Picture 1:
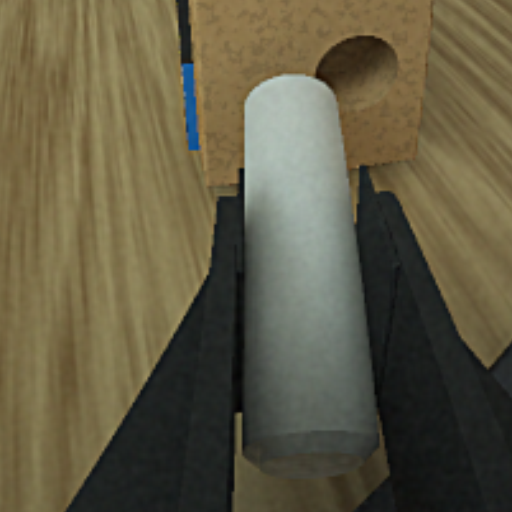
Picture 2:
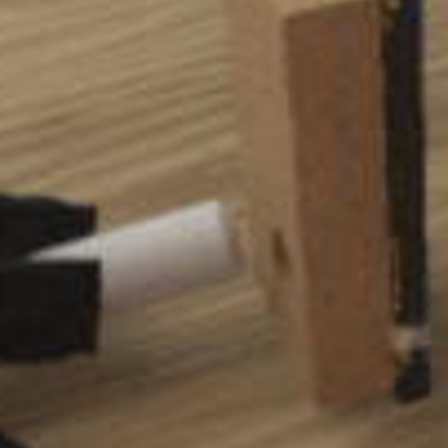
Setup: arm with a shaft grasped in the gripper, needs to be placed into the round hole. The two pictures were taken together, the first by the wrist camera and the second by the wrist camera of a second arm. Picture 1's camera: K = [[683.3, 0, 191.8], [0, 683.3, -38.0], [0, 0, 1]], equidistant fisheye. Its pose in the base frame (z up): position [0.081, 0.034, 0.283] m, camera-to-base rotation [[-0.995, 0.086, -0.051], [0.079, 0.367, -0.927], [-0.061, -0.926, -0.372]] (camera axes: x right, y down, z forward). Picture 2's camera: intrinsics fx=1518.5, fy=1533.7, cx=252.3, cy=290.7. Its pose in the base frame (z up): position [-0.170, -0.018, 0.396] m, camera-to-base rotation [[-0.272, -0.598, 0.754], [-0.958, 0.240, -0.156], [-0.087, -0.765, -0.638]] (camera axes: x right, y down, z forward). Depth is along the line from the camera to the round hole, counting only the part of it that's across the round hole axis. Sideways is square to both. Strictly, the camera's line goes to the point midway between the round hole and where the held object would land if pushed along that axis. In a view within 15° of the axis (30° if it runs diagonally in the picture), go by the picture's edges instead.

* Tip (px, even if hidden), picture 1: (290, 101)
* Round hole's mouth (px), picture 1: (357, 74)
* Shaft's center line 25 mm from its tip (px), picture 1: (298, 216)
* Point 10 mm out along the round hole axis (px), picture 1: (373, 104)
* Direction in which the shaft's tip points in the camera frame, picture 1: [0.05, -0.53, 0.85]
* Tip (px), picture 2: (237, 237)
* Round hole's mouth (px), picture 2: (284, 271)
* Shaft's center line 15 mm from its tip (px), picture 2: (164, 259)
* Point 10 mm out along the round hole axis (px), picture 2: (233, 283)
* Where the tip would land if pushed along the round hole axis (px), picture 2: (264, 231)
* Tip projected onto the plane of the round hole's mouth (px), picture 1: (284, 85)
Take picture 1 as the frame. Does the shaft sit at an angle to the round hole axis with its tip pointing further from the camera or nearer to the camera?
Nearer
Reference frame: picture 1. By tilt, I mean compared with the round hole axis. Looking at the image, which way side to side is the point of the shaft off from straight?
Right
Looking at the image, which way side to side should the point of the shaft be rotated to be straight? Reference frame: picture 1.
Left
